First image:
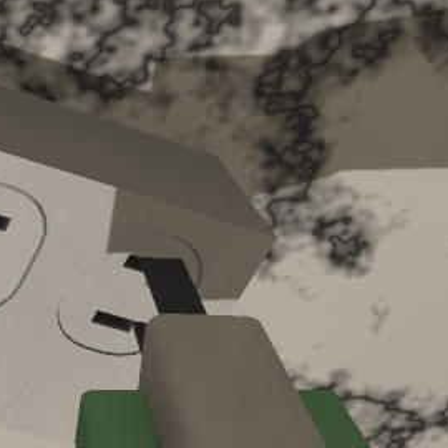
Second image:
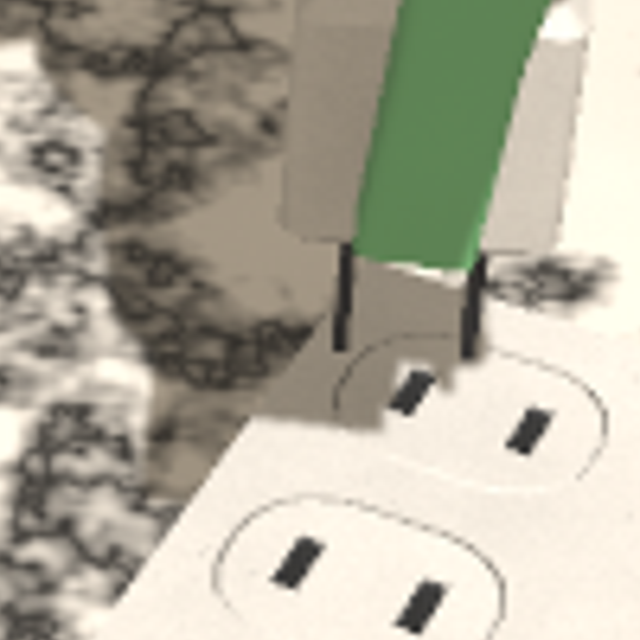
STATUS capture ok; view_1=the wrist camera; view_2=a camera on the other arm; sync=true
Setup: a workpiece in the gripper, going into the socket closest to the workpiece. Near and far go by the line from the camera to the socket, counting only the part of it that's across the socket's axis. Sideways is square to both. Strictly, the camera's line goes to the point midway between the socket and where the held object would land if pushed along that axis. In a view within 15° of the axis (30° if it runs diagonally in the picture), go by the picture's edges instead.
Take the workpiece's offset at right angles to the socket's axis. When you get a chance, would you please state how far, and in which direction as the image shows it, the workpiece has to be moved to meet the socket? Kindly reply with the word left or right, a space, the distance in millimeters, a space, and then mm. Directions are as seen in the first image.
left 4.2 mm
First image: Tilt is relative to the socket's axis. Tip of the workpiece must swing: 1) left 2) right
1
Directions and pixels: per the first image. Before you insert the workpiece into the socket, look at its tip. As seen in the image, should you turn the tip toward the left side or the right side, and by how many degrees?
The left side, 3.5 degrees
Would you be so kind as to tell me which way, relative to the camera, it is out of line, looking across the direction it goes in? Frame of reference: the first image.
Toward the camera
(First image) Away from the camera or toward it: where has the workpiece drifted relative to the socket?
Toward it
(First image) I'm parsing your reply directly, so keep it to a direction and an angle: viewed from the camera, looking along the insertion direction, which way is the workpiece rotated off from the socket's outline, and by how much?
counterclockwise 20.8°
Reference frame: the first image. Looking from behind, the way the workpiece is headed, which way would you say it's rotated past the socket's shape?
Counterclockwise.
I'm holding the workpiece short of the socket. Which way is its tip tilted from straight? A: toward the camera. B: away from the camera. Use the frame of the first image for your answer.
B
